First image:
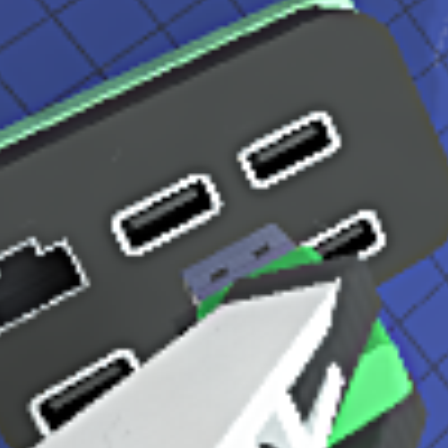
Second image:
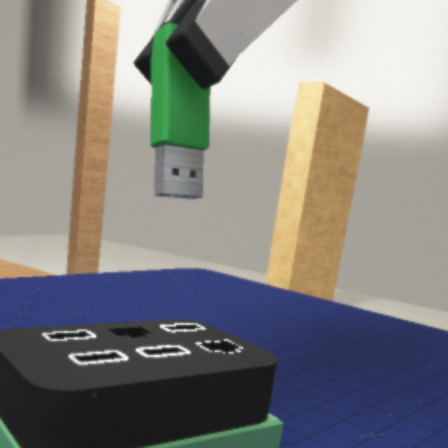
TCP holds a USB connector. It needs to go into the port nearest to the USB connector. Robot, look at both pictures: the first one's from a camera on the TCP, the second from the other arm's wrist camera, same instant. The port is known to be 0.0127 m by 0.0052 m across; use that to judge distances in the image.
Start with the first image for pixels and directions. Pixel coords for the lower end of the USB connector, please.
(234, 260)
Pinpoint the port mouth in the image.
(167, 214)
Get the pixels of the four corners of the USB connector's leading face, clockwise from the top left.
(179, 271), (273, 221), (286, 250), (193, 301)
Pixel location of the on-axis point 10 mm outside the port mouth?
(179, 226)
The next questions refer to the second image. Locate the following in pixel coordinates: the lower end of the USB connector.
(178, 197)
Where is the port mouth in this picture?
(163, 351)
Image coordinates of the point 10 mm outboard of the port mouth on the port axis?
(167, 315)
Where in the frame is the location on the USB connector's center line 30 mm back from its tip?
(181, 73)
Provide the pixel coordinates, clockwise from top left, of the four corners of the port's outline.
(138, 349), (177, 346), (187, 352), (148, 356)
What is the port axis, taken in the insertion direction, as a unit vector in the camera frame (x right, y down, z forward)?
[-0.10, 0.97, 0.23]
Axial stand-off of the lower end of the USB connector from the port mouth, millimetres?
41.3 mm
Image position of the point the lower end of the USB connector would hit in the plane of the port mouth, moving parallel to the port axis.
(160, 352)
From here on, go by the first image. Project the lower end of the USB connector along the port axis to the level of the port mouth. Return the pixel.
(175, 202)
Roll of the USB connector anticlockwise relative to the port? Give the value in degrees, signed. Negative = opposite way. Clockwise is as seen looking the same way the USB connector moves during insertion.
-1
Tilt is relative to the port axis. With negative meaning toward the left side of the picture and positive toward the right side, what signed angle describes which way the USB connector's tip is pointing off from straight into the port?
-4°
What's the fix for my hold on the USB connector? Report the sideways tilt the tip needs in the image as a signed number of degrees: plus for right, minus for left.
4°
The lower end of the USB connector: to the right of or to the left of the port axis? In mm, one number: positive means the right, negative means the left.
+1.1
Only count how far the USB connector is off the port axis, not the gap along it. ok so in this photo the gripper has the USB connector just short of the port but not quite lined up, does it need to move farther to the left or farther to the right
farther to the left
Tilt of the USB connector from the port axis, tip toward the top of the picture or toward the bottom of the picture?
Up
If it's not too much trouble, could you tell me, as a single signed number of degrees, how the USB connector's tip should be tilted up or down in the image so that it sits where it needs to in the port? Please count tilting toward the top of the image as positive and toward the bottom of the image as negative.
-9°
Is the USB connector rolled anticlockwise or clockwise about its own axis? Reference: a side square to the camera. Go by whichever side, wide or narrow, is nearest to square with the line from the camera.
Clockwise
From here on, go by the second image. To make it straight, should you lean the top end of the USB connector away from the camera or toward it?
toward
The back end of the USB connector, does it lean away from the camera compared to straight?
Yes
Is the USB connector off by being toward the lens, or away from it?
Toward the lens, 1.8 mm.
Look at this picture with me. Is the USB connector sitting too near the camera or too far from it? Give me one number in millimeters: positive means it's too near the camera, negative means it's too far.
+1.8 mm
